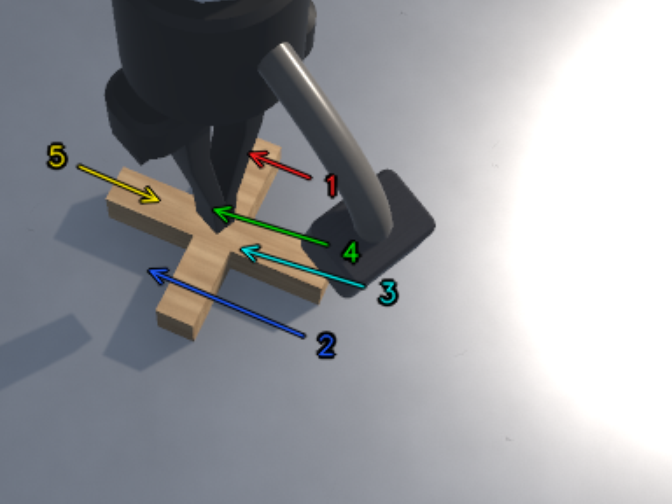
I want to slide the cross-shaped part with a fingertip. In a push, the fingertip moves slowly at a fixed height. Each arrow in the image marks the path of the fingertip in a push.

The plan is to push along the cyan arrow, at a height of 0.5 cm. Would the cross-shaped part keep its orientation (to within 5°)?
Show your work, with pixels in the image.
The push goes from [363, 286] to [242, 249].
In the image, it goes mostly left.
The center of mass is at [220, 235]. Projected to the push's height, it's at [220, 240].
The push's line passes through the center of mass.
Pushing left, through the center of mass, slides it with almost no turn.
Answer: Yes.
